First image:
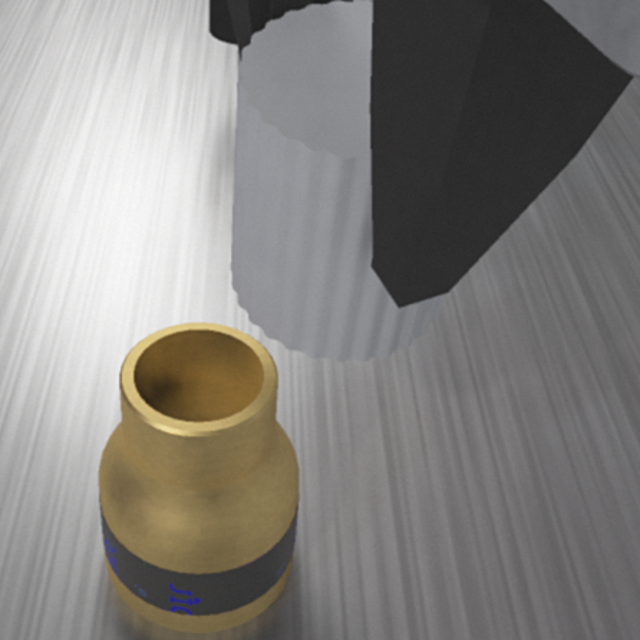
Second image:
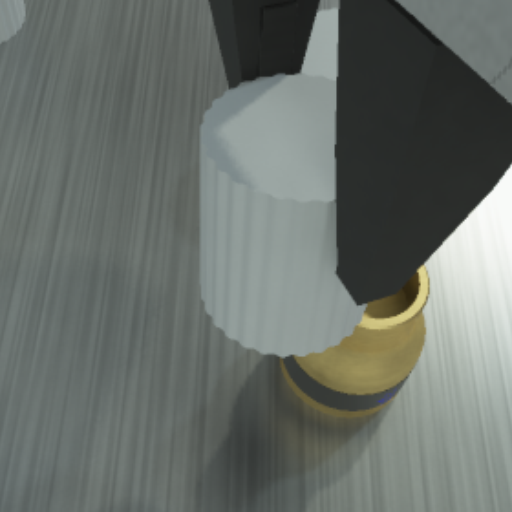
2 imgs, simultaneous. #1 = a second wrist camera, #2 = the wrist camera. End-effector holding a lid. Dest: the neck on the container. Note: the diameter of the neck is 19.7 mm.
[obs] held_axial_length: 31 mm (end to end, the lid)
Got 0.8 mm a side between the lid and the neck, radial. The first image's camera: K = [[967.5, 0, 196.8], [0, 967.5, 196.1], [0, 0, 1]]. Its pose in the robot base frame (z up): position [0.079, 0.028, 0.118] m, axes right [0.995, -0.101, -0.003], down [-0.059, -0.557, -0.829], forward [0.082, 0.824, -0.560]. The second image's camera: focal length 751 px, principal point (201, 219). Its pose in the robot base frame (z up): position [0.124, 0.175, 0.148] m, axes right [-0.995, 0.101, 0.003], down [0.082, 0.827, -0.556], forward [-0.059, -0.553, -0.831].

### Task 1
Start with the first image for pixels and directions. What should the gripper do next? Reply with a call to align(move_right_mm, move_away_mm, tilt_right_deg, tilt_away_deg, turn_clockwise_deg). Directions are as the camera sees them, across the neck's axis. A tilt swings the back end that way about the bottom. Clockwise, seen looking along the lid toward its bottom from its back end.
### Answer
align(-16.3, -8.9, -1, 11, 0)
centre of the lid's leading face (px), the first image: (336, 274)
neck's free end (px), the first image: (198, 373)
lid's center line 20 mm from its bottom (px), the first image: (354, 156)
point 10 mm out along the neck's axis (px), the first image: (198, 311)
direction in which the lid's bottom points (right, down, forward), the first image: [0.00, 0.71, 0.71]
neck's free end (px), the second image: (373, 277)
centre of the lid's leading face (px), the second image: (283, 287)
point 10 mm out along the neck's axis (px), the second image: (385, 246)
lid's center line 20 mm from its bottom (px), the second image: (294, 195)
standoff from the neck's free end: 9.5 mm
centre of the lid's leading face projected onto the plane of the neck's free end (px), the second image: (277, 314)
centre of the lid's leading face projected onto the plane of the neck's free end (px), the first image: (330, 332)
